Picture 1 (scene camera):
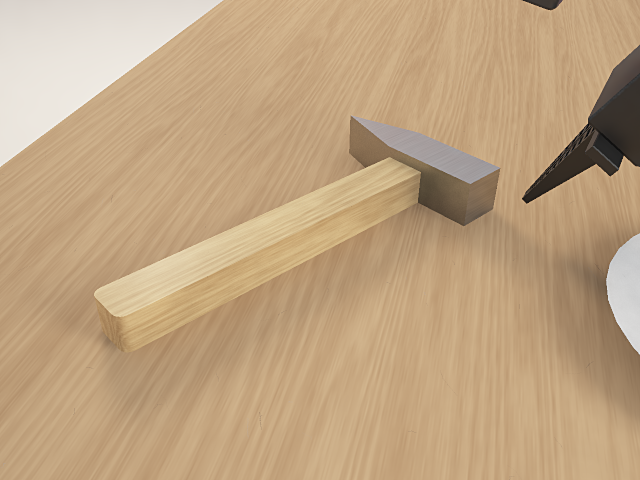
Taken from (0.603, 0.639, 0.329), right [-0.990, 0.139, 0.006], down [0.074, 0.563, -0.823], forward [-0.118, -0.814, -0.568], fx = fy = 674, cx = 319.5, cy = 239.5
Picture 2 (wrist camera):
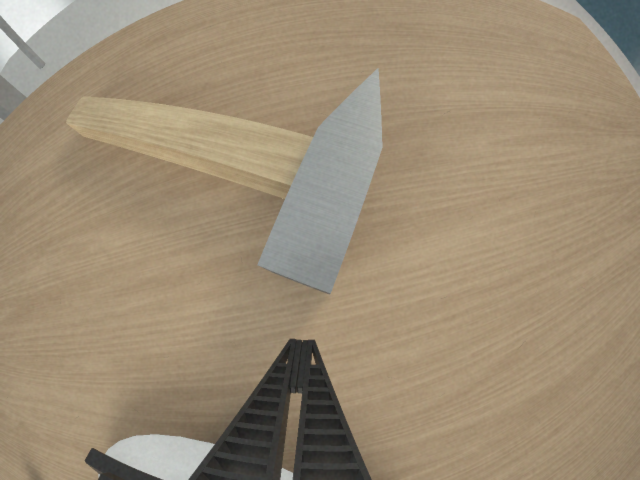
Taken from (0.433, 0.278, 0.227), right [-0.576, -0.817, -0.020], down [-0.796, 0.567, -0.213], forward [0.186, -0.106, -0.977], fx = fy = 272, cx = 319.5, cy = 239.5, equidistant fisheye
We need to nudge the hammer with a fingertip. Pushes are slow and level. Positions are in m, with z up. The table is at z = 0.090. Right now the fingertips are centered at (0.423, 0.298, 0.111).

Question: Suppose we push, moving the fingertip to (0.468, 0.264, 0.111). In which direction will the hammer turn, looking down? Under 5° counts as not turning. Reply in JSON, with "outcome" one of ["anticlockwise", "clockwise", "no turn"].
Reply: {"outcome": "no turn"}

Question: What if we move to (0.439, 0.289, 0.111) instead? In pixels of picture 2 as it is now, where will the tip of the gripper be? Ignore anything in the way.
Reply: (298, 301)

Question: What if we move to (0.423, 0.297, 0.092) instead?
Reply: (306, 335)

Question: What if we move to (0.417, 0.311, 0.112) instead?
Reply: (284, 370)

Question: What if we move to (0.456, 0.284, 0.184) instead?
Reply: (223, 208)

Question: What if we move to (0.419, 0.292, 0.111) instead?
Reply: (319, 344)
